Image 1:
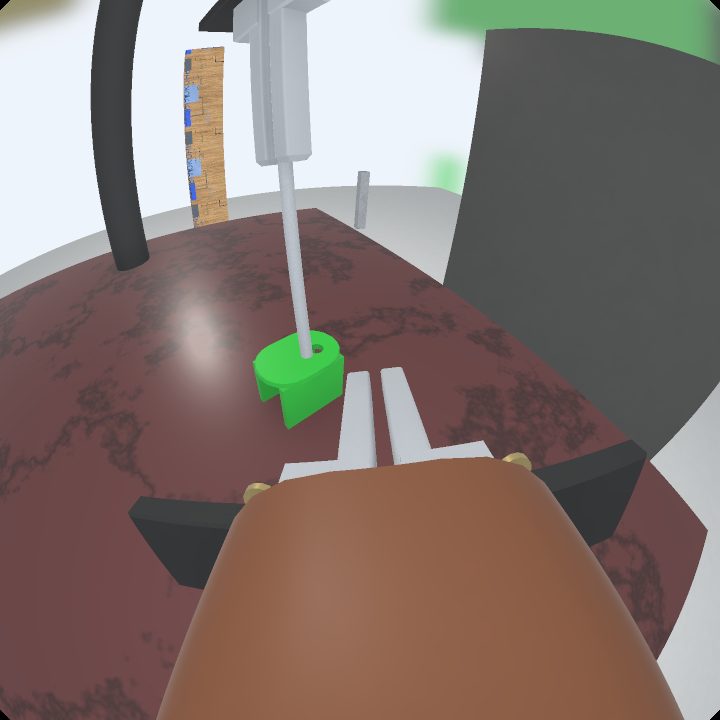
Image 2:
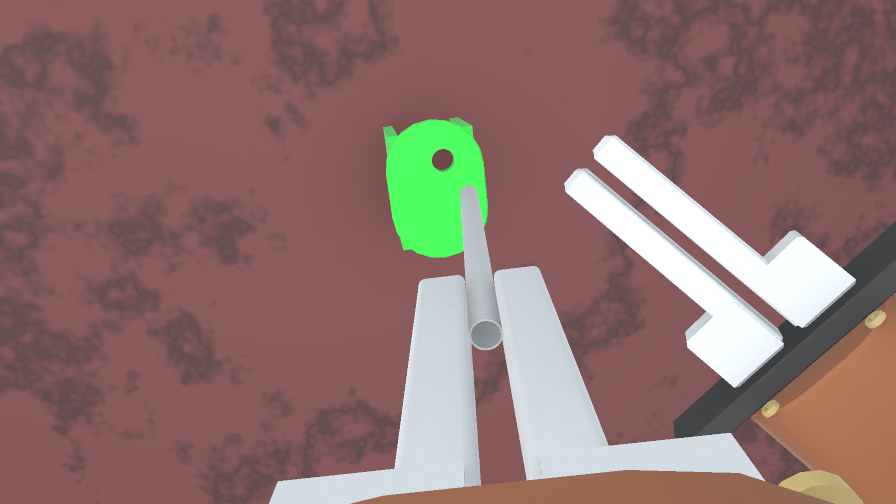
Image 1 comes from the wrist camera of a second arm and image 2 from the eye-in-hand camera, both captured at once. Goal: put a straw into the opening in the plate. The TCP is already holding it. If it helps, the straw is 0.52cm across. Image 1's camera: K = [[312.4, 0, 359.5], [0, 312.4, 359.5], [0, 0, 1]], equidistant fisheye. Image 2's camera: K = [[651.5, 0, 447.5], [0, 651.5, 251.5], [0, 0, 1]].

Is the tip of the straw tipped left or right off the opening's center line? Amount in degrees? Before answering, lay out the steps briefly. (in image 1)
Tip at [306, 355]
50 mm back along its center line: [292, 242]
If it were straight, that would be at [303, 246]
The difference has a component of 11.7 px left
At about 2.77 px/mm, that's 11.7 / 2.77 = 4.2 mm
Its rear end leans asin(4.2 / 50) = 5° that way, so its tip points right
Answer: Right, 5 deg

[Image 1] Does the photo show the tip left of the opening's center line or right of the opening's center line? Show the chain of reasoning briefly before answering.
Tip at [306, 355], opening at [316, 348]
Gap along the axis ≈ 5.4 mm
Pushed straight in, it lands at [307, 364]
Its miss has a component of 9.5 px left
Scale that way ≈ 2.14 px/mm
Offset = 9.5 / 2.14 = 4.4 mm
Answer: Left

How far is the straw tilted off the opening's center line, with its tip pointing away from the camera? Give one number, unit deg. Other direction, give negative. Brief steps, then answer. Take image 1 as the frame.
If it were straight, the straw would be seen about 50° from end-on
It's seen about 57° from end-on
Its rear end leans 57 - 50 = 7° away from the camera, so its tip points toward the camera
Answer: -7

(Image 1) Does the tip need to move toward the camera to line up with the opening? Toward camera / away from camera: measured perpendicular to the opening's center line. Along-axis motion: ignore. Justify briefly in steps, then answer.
Tip at [306, 355], opening at [316, 348]
Gap along the axis ≈ 5.4 mm
Pushed straight in, it lands at [307, 364]
Its miss has a component of 15.0 px toward the camera
Scale that way ≈ 1.4 px/mm
Offset = 15.0 / 1.4 = 10.7 mm
Answer: No

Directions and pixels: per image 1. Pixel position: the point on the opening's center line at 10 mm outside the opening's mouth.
[316, 331]

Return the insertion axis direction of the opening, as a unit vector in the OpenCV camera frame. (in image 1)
[-0.07, 0.75, 0.66]

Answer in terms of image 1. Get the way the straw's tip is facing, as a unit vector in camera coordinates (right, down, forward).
[0.03, 0.82, 0.58]

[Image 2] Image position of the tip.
[468, 193]

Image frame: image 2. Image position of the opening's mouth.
[443, 160]

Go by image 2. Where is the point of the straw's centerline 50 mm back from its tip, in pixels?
[474, 242]

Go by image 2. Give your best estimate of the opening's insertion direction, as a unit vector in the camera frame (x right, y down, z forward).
[-0.14, -0.29, 0.95]

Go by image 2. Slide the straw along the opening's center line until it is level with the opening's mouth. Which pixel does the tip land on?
[465, 190]

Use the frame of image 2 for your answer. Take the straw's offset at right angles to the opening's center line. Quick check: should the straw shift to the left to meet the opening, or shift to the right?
It should shift to the left.
